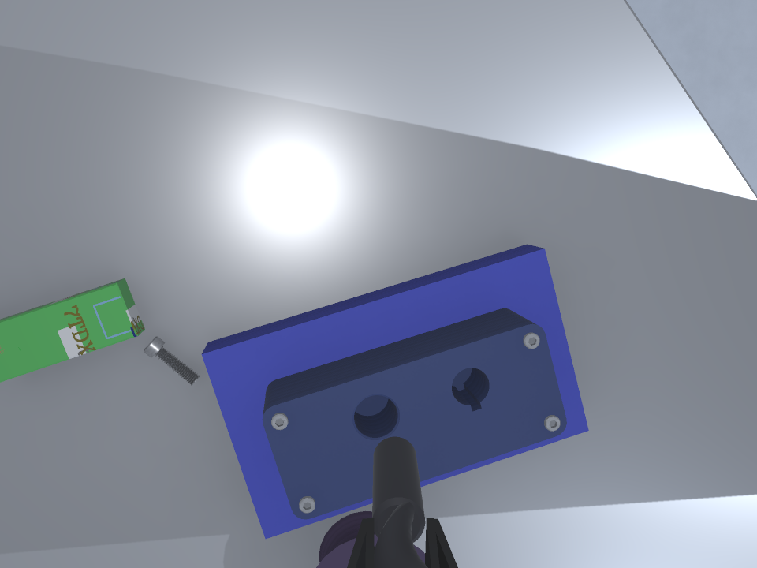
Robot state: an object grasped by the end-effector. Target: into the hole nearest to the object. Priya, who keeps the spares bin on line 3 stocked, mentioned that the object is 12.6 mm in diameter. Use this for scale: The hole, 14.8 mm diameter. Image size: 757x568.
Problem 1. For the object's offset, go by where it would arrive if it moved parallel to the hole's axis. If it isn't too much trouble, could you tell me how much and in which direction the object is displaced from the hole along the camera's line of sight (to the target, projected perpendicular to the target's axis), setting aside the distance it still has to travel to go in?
3.1 mm away from the camera

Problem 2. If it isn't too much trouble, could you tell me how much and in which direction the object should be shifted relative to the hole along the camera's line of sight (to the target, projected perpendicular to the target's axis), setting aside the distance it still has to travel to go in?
3.1 mm toward the camera

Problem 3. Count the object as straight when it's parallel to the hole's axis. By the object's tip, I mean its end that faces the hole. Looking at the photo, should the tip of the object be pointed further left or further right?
It should be pointed further left.

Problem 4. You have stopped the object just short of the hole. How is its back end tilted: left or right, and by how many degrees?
Left, 7.1°

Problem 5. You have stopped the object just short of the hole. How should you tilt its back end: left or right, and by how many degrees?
Right, 7.1°

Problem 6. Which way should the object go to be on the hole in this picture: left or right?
left

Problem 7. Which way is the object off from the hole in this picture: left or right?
right

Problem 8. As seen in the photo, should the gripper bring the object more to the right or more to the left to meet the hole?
It should bring it more to the left.
